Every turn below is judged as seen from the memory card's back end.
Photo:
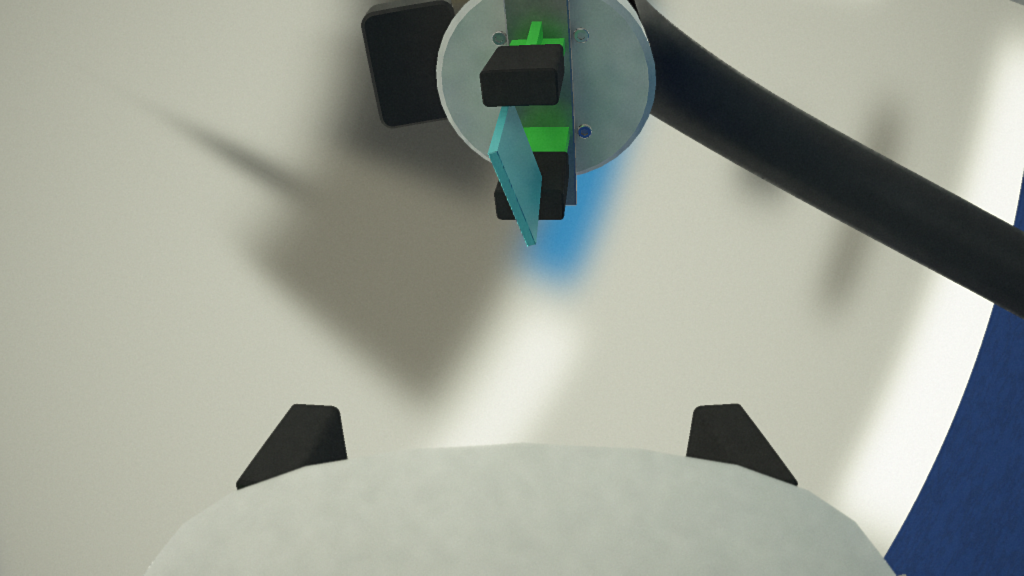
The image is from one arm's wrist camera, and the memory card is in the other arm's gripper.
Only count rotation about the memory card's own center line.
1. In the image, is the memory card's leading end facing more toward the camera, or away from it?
toward

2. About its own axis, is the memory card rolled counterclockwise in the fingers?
no

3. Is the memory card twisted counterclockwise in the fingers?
no
